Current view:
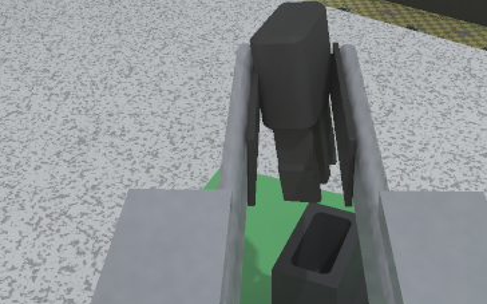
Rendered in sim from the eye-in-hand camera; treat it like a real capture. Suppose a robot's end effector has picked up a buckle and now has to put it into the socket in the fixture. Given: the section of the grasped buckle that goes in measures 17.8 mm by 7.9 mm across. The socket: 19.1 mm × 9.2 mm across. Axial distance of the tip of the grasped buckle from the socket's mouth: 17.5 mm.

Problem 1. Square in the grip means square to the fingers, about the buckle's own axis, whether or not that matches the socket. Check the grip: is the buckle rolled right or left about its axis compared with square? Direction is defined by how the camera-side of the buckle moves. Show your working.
Across its bottom, its midline runs from [294, 179] to [329, 180]
Square in the fingers, that would run from [293, 182] to [329, 177]
So it's rolled about 17° left
Final answer: Left
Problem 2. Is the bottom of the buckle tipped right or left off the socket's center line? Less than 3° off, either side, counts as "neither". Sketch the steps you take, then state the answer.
Bottom at [311, 179]
30 mm back along its center line: [293, 52]
If it were straight, that would be at [314, 54]
The difference has a component of 21.7 px left
At about 5.0 px/mm, that's 21.7 / 5.0 = 4.3 mm
Its top leans asin(4.3 / 30) = 8° that way, so its bottom points right
Final answer: Right
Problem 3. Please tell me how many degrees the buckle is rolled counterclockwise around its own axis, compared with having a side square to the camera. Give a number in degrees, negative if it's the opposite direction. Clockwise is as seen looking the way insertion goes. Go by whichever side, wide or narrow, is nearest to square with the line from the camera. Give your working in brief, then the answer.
Across its bottom, its midline runs from [294, 179] to [329, 180]
Square to the camera, that would run from [293, 182] to [329, 177]
So it's rolled about 19° clockwise
Final answer: -19
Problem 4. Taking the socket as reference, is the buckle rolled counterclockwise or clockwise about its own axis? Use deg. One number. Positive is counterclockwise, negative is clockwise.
5
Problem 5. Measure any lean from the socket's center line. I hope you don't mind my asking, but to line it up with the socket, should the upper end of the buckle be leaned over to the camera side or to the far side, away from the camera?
Camera side
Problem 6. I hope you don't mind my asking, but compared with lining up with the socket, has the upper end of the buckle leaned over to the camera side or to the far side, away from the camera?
Far side
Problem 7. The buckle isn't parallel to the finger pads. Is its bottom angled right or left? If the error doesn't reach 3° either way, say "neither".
Right
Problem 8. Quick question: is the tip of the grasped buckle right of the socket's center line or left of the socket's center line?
Left
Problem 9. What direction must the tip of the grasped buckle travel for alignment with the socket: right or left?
Right
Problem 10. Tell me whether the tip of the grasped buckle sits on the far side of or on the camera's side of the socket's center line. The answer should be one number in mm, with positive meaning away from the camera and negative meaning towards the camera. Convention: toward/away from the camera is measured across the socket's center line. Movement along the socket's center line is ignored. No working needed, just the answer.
-1.2
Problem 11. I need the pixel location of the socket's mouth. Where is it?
[322, 241]
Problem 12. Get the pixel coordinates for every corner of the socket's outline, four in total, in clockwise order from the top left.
[316, 210], [353, 220], [328, 276], [288, 264]
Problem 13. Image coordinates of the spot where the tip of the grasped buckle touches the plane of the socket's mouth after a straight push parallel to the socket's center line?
[309, 244]
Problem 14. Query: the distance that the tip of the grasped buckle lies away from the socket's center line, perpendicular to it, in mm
3.1
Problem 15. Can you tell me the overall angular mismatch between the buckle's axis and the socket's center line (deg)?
9
